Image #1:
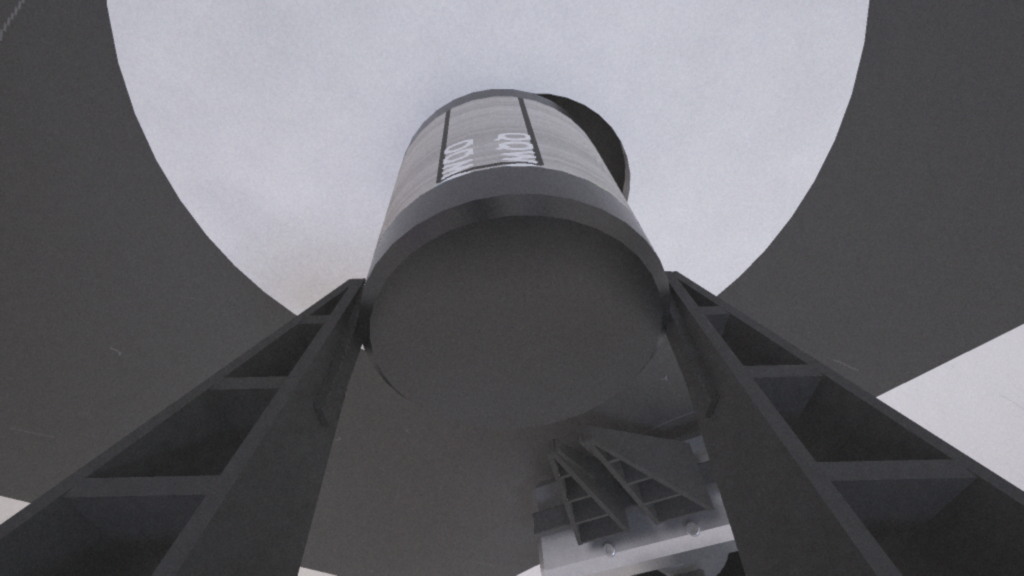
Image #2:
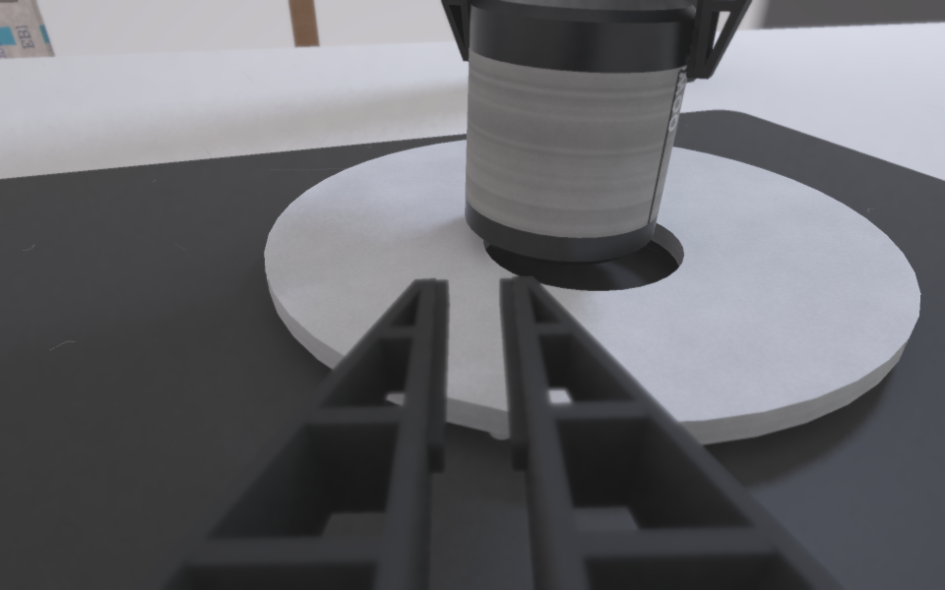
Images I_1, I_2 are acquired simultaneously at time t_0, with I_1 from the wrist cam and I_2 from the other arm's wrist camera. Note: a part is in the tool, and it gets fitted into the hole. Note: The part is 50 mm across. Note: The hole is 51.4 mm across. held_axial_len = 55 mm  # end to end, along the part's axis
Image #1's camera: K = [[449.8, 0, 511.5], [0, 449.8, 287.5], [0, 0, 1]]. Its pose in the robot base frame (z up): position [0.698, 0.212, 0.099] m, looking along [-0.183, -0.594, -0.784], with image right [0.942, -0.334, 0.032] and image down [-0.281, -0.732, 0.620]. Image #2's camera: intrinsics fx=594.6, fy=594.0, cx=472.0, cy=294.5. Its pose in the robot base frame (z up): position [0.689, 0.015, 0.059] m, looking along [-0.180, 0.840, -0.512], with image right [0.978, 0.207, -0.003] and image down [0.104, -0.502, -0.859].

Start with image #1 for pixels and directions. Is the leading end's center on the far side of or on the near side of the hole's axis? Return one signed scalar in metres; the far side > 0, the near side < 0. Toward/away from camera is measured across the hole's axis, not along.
-0.0034

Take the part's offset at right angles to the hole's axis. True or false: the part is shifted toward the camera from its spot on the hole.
True

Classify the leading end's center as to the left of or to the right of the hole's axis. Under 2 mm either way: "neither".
left

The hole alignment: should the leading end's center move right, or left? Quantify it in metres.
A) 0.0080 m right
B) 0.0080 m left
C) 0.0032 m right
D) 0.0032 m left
A

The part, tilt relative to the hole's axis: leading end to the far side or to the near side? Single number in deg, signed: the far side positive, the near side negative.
0.1

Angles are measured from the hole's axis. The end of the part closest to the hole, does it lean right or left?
It leans left.

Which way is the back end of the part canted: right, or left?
It's canted right.
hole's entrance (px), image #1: [532, 195]
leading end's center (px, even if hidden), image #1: [500, 190]
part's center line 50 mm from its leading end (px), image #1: [516, 322]
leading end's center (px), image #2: [557, 223]
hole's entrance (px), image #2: [581, 241]
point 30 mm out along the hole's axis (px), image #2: [593, 126]
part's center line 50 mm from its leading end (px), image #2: [581, 21]
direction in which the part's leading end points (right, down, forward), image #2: [-0.03, 0.85, 0.53]
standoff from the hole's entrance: 0.0021 m
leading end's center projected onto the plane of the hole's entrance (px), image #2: [556, 230]
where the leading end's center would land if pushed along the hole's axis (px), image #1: [500, 186]
